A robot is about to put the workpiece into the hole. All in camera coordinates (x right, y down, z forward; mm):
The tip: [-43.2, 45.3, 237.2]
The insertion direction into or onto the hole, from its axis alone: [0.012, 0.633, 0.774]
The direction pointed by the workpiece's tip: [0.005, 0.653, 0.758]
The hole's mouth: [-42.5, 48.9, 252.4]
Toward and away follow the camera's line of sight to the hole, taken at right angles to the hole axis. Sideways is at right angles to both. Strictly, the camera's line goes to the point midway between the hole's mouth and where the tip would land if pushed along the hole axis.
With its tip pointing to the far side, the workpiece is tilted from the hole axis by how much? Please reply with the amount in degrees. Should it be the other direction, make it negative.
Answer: -1

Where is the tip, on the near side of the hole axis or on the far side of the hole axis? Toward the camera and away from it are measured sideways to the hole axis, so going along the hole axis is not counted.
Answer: near side

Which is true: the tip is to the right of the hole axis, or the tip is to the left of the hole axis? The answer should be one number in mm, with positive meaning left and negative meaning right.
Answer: 2.9

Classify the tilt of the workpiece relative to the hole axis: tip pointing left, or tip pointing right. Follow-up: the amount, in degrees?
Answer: 1° left
